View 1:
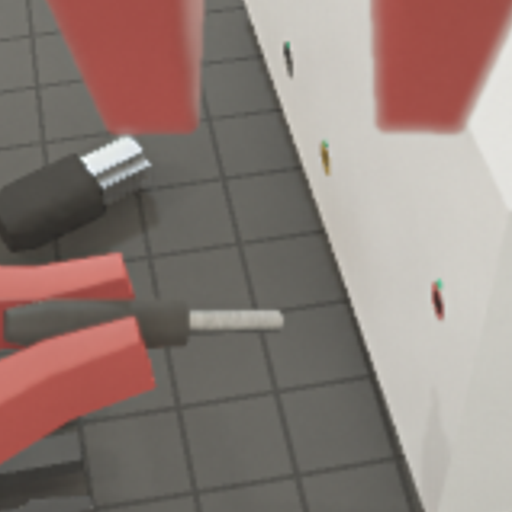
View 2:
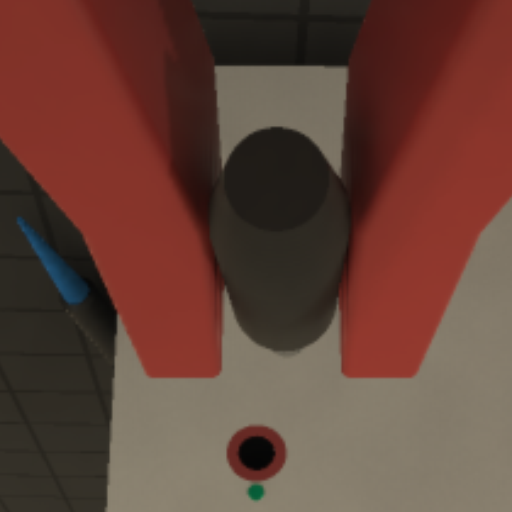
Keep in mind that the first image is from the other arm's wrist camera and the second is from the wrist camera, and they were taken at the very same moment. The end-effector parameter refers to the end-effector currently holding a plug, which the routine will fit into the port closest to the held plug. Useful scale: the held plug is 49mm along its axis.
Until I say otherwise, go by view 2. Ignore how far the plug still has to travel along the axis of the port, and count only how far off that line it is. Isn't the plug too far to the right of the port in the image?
Yes
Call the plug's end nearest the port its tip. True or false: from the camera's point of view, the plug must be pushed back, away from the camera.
False
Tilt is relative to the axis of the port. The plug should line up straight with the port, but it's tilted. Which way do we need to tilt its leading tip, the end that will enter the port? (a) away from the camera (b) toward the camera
b
